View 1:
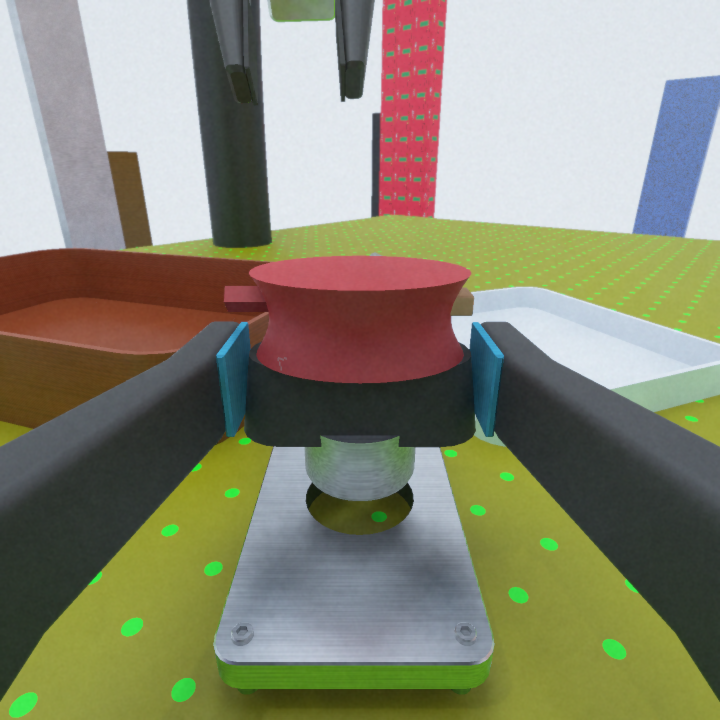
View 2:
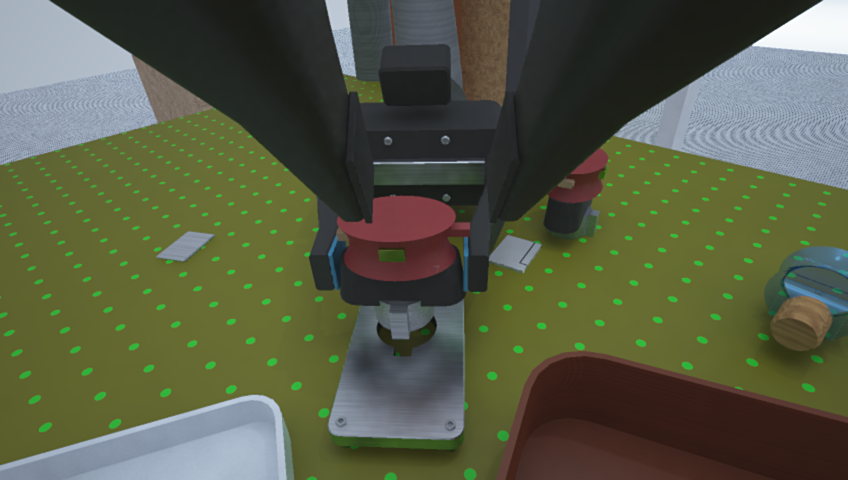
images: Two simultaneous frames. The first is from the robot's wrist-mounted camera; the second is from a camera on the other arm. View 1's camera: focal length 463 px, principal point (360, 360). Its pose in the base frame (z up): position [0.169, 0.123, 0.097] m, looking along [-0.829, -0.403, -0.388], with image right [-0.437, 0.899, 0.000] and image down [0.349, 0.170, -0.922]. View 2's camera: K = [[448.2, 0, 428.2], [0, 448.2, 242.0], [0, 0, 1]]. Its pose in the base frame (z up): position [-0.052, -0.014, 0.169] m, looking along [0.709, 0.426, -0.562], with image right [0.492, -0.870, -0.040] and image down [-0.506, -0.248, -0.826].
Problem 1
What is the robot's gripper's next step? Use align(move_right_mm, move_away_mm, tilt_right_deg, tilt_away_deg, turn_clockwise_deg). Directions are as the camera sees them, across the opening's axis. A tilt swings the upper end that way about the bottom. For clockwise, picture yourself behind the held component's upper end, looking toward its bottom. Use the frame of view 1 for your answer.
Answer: align(0.0, 0.1, 0, 0, 0)
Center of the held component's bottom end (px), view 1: (359, 466)
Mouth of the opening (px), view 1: (359, 495)
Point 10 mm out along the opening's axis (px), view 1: (359, 464)
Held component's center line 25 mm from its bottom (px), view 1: (360, 381)
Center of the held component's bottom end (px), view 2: (405, 311)
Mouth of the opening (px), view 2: (406, 325)
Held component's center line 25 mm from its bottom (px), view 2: (401, 269)
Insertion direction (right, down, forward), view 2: [0.04, 0.83, 0.56]
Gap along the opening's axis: 9 mm
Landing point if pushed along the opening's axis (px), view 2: (406, 325)
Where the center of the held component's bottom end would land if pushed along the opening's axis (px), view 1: (359, 495)
